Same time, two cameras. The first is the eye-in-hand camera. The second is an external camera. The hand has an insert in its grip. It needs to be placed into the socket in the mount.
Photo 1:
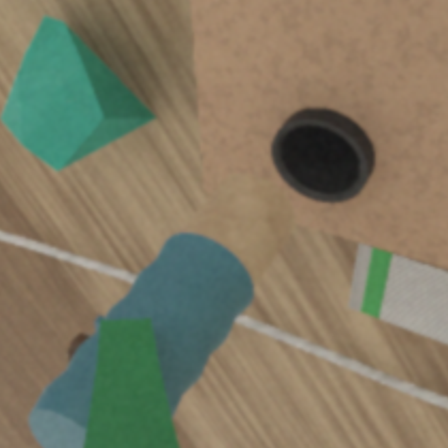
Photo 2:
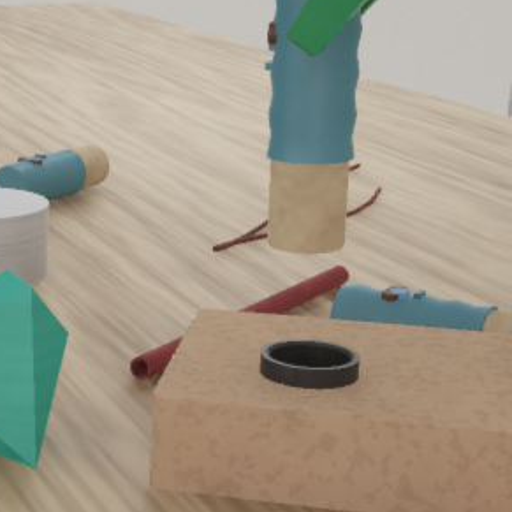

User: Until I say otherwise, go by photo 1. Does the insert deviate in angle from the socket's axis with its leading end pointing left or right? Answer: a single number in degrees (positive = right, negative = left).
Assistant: 1
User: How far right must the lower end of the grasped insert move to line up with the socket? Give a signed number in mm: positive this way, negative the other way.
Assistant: 5.5
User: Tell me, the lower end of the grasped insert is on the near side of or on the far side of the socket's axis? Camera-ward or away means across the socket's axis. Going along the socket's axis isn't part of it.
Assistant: near side
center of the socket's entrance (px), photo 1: [318, 162]
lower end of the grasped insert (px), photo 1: [256, 207]
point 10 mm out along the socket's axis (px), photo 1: [300, 187]
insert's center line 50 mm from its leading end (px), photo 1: [130, 375]
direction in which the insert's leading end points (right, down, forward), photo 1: [0.54, -0.62, 0.57]
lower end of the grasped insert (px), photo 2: [305, 245]
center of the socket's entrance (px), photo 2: [310, 354]
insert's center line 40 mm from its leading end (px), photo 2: [314, 81]
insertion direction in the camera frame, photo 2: [0.00, 0.95, 0.31]
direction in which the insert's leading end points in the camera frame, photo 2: [0.02, 0.95, 0.30]
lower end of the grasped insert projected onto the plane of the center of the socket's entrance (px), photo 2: [298, 345]
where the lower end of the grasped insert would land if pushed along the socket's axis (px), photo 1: [305, 138]
